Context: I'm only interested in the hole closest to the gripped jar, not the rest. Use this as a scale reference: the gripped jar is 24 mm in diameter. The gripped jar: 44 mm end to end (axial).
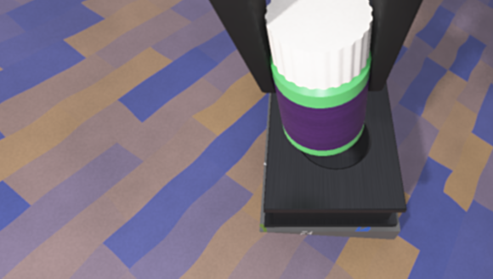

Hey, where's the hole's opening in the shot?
[334, 134]
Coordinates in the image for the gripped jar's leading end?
[323, 122]
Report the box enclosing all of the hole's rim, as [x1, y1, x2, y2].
[297, 104, 370, 167]
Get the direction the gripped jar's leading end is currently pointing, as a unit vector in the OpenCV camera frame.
[0.01, 0.62, 0.79]
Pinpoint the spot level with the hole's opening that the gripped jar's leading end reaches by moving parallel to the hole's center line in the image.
[312, 184]
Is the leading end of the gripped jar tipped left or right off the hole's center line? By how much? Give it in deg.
right, 7 deg
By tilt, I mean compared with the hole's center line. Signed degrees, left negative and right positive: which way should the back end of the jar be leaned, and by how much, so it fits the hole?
+7°
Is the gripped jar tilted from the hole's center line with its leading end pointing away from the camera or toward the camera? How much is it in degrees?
away, 2 deg
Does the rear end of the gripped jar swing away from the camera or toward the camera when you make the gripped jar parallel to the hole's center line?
away
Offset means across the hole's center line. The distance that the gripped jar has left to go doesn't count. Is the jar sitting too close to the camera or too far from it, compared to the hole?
Too close
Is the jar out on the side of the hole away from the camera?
No
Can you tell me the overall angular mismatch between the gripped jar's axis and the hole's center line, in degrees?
7 deg
